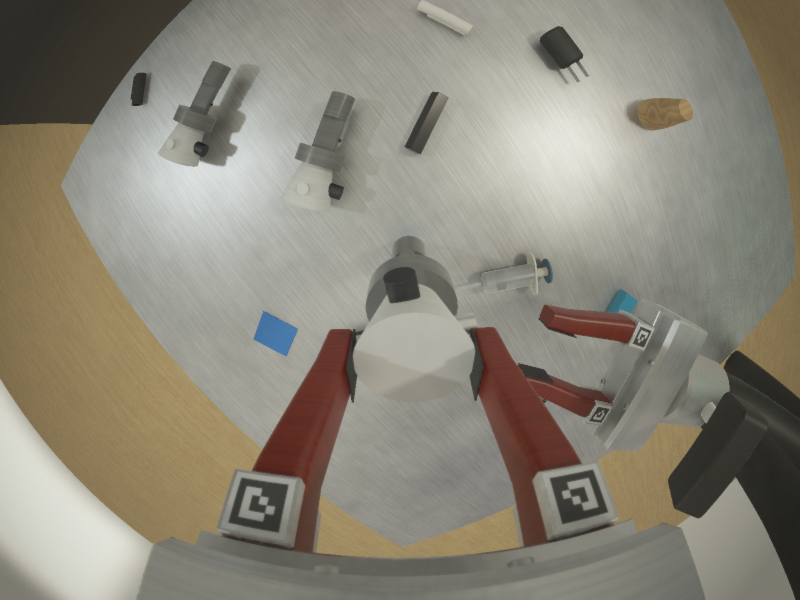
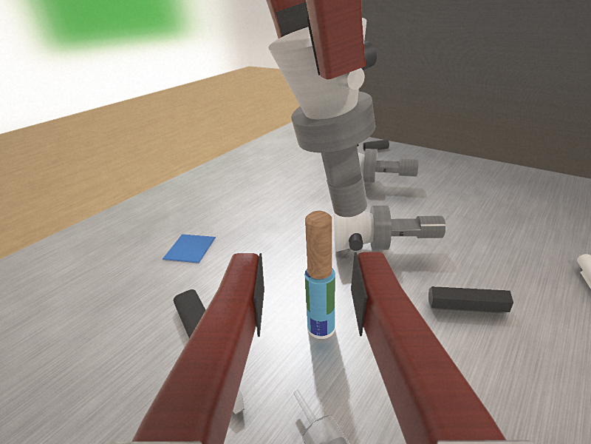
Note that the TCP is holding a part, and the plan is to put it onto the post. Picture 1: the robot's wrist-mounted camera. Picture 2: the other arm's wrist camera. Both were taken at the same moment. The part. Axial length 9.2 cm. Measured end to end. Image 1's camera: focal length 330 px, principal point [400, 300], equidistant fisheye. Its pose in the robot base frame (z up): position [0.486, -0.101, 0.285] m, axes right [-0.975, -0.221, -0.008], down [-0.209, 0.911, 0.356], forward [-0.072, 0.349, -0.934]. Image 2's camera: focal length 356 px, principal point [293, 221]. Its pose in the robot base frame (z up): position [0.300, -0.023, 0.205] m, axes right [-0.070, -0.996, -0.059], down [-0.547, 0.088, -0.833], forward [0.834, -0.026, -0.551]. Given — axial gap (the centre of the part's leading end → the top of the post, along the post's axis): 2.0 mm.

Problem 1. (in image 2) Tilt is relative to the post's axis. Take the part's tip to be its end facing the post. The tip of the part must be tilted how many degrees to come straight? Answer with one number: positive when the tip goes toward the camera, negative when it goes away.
+4.9°

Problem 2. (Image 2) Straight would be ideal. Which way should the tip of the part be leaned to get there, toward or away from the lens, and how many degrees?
Toward the lens, 4.9°

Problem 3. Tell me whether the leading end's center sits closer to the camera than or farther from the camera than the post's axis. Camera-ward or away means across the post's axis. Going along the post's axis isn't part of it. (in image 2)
farther

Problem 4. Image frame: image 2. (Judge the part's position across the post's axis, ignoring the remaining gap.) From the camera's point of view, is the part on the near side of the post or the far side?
The far side.

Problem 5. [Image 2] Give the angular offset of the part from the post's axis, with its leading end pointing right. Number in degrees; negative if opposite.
+10.7

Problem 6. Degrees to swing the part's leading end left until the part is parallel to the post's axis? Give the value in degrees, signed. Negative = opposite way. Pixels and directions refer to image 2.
+10.7

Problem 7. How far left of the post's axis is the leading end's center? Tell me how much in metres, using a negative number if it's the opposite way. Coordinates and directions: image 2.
-0.0181

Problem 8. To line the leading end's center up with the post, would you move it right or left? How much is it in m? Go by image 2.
left, 0.0181 m
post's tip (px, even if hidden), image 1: [407, 281]
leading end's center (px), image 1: [408, 251]
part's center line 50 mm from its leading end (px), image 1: [411, 297]
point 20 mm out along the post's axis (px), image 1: [407, 292]
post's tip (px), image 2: [318, 215]
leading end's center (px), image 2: [350, 206]
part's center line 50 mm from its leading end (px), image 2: [334, 126]
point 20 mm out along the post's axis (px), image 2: [317, 184]
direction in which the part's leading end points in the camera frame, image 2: [0.25, 0.77, 0.59]
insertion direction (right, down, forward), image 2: [0.06, 0.83, 0.55]
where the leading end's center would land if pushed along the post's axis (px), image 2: [350, 209]
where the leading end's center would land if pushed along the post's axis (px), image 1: [408, 250]
